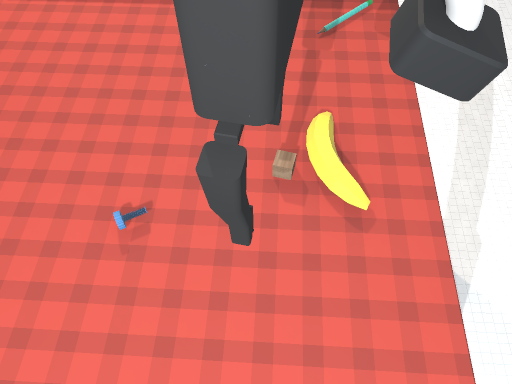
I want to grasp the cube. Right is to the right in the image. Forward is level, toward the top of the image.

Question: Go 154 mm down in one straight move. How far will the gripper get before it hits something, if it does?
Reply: About 148 mm
